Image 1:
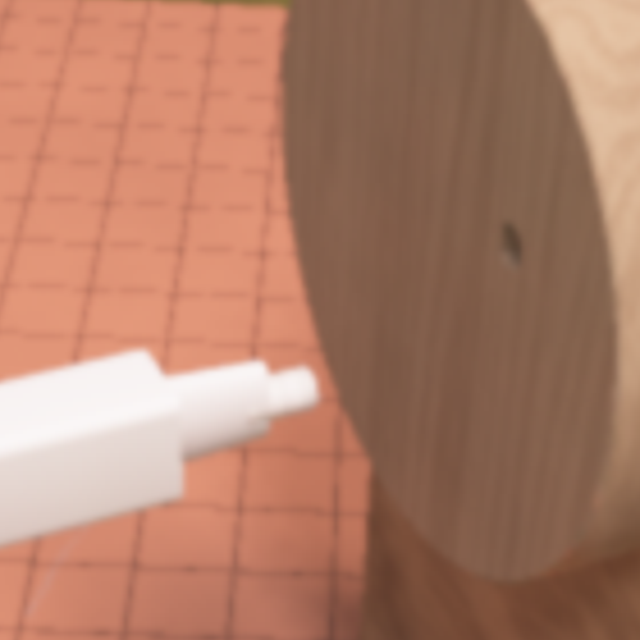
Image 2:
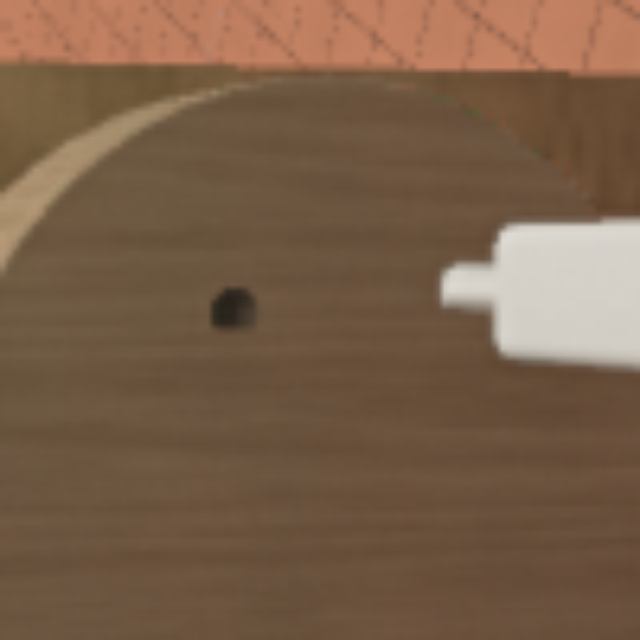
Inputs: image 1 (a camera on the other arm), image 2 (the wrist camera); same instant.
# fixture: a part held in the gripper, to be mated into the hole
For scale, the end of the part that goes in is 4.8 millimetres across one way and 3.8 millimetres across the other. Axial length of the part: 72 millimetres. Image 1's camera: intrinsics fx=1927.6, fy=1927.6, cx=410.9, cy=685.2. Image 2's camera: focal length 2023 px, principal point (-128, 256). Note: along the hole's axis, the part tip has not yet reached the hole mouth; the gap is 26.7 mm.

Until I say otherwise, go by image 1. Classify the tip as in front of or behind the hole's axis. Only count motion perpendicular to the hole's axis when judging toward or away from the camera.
behind

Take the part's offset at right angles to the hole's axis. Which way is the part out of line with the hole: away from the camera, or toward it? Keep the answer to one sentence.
It is out of line away from the camera.

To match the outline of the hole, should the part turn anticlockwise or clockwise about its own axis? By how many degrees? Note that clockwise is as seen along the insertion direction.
Unclear from this view: probably between 8.0 degrees clockwise and 26.0 degrees anticlockwise. I'd look again from closer, or from another side.
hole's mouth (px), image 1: (509, 245)
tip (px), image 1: (308, 388)
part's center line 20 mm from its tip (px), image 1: (142, 430)
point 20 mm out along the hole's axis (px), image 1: (354, 281)
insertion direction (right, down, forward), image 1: [0.88, -0.29, 0.38]
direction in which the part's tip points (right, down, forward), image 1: [0.88, -0.29, 0.38]
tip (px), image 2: (462, 290)
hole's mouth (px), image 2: (234, 313)
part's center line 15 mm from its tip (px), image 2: (554, 292)
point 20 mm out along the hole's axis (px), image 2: (321, 318)
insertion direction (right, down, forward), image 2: [-0.24, 0.00, 0.97]
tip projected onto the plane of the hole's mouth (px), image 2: (330, 287)
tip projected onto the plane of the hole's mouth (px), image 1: (512, 336)
